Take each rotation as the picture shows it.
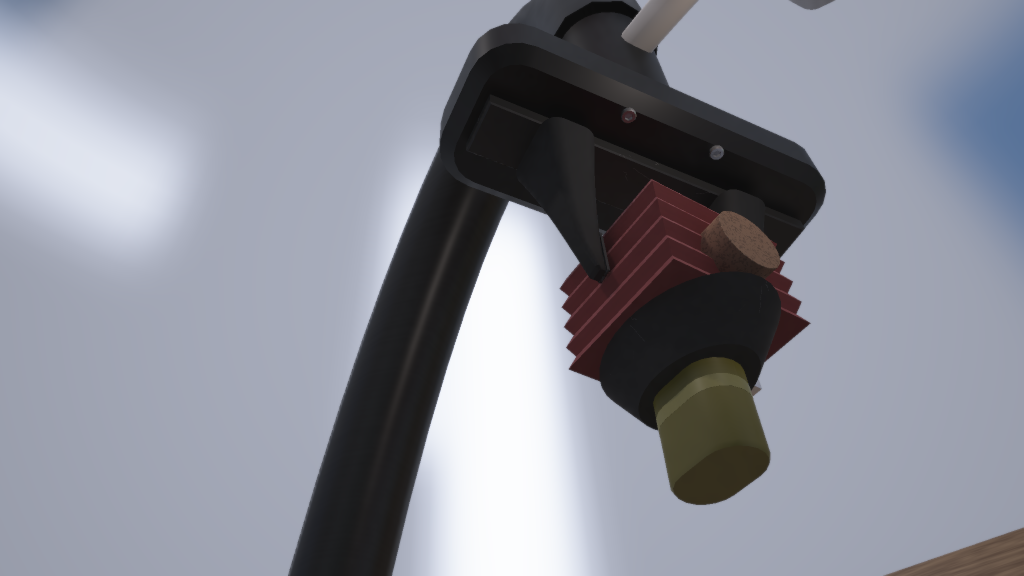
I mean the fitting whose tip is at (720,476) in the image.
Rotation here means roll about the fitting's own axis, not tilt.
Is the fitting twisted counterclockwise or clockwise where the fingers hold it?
clockwise

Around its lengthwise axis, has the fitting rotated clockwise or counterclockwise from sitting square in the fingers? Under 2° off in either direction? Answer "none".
clockwise
